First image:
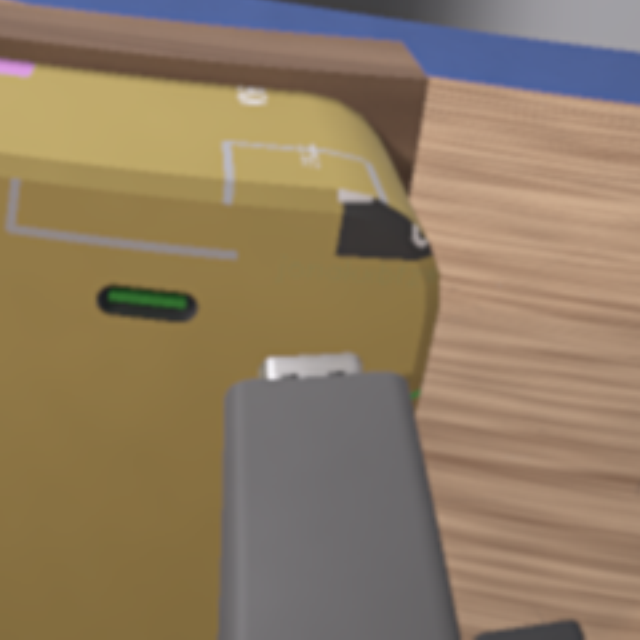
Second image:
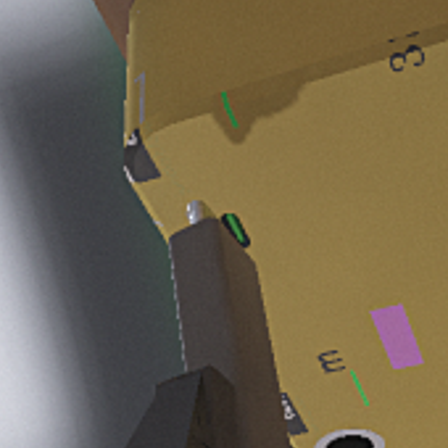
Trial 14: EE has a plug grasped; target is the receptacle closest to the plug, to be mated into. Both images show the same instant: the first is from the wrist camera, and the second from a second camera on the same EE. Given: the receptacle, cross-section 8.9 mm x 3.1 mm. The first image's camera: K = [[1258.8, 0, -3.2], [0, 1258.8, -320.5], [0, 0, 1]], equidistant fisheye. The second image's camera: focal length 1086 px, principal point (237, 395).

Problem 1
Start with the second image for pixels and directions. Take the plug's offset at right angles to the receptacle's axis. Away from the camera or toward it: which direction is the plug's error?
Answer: Toward the camera.
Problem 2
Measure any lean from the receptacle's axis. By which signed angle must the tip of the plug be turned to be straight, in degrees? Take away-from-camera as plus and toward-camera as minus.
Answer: -2°
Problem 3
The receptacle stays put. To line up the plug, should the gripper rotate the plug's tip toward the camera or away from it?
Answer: Rotate the tip 2° toward the camera.
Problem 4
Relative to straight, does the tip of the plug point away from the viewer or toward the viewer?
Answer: away
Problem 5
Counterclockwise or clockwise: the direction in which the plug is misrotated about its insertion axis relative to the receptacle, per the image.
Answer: counterclockwise
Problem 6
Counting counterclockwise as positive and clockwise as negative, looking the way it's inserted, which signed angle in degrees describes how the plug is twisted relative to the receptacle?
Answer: 9°
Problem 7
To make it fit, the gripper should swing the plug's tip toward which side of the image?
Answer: Right
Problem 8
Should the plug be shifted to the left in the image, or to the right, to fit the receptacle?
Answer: It should be shifted to the right.
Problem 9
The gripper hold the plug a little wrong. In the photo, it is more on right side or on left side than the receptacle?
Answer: Left side
